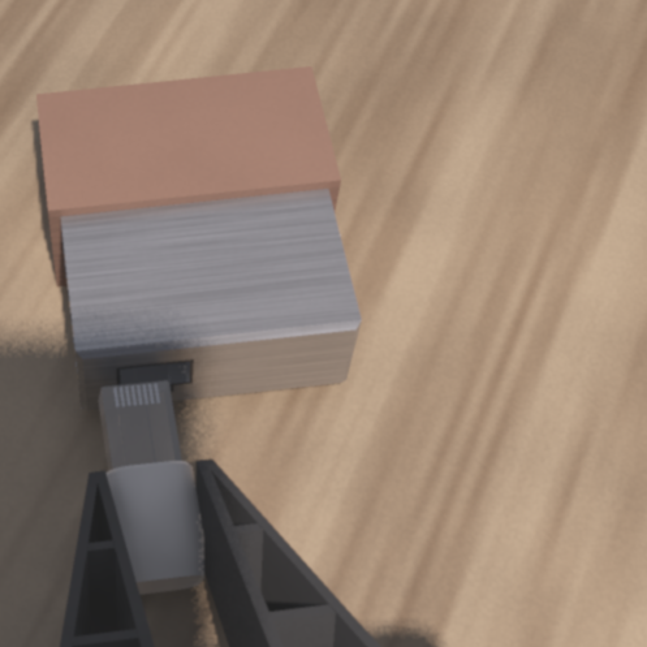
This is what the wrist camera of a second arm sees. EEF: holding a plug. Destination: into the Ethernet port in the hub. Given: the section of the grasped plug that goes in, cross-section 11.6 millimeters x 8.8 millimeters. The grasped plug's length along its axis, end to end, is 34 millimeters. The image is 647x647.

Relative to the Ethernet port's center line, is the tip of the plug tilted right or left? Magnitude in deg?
Left, 1°
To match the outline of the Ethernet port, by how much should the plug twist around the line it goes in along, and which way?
Anticlockwise, 5°.
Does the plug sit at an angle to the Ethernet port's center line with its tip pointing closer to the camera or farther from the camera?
Closer
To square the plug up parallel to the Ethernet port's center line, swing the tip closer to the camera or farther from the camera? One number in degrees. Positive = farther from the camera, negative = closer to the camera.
10
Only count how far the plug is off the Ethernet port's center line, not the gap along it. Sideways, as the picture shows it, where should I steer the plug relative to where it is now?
Further right
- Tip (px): [132, 389]
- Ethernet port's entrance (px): [154, 375]
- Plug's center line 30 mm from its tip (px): [159, 562]
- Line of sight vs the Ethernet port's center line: 61°
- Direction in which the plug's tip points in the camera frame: [-0.13, -0.91, 0.39]
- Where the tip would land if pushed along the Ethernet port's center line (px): [131, 378]
